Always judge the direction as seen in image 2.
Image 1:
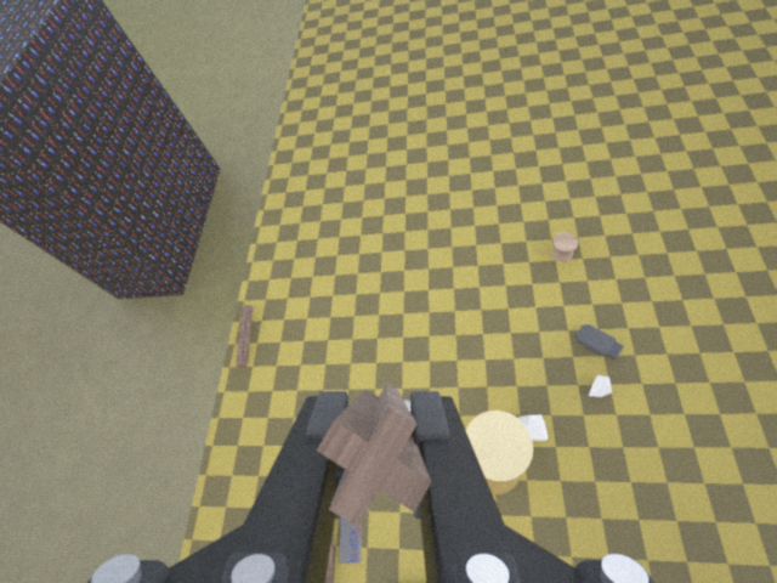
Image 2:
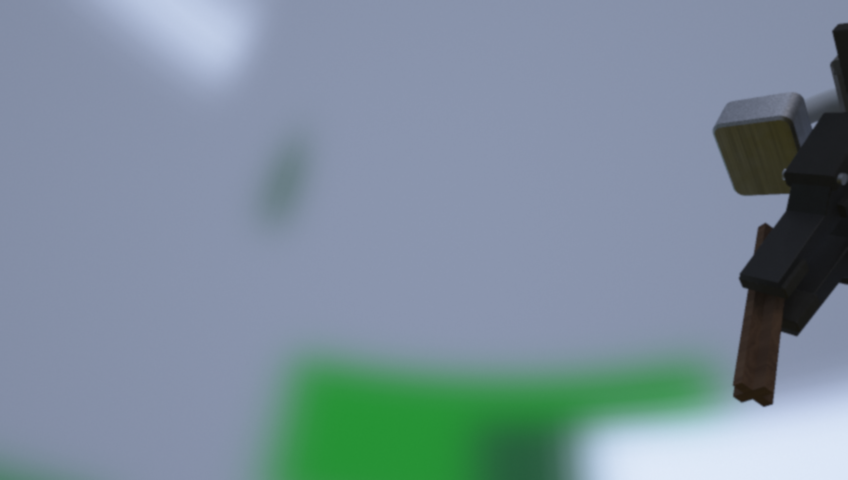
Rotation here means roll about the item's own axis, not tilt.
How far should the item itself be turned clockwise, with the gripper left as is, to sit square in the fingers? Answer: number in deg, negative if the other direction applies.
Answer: 31
